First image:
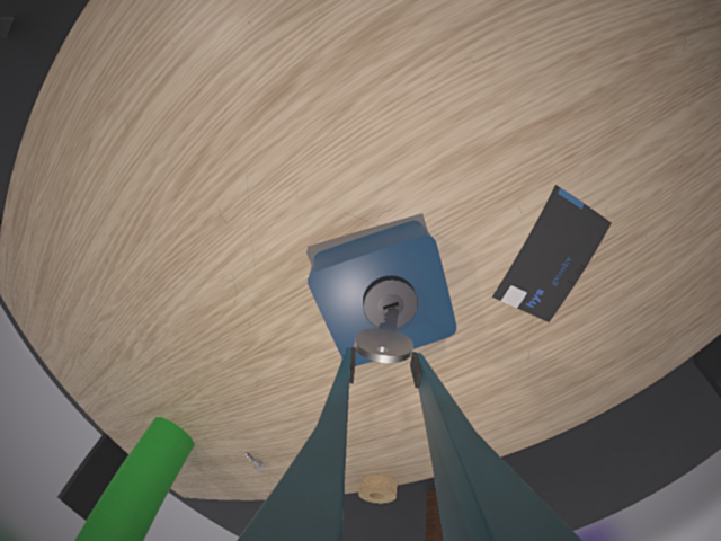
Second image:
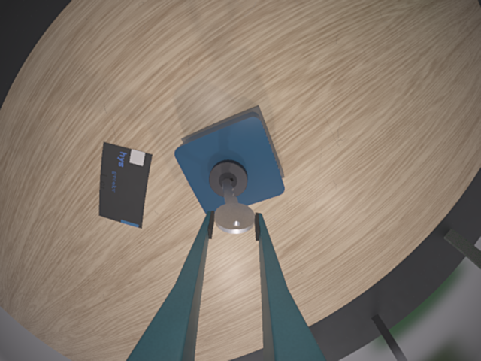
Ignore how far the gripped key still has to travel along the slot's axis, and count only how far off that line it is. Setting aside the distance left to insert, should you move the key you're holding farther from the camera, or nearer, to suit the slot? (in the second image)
Farther
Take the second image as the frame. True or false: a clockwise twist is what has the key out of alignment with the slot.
True
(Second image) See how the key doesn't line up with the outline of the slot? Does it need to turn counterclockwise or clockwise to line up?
counterclockwise
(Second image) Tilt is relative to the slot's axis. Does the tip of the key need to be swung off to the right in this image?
Yes.
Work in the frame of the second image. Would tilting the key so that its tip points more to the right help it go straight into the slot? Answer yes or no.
yes
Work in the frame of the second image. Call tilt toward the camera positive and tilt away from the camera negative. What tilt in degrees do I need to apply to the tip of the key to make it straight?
-5°
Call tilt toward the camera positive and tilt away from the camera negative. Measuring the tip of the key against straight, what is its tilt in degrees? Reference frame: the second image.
+5°
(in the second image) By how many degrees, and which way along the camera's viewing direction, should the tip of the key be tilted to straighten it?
5° away from the camera
